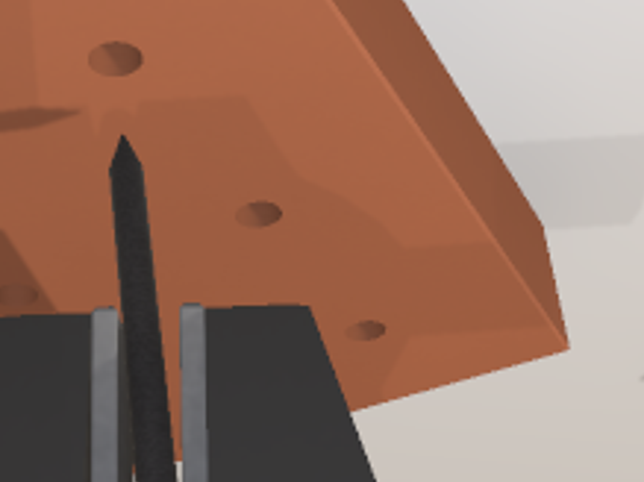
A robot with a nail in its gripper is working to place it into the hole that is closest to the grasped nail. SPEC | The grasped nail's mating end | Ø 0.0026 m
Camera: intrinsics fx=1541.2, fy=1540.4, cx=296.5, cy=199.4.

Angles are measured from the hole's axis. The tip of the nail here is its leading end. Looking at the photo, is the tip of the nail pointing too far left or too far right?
It's pointing too far left.
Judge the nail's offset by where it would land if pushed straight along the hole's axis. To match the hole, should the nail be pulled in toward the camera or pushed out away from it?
Pulled in
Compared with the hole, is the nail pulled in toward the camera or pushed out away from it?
Pushed out
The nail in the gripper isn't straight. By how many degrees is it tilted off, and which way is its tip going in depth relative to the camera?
11.5°, tip away from the camera
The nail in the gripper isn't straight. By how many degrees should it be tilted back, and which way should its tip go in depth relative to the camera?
11.5°, tip toward the camera
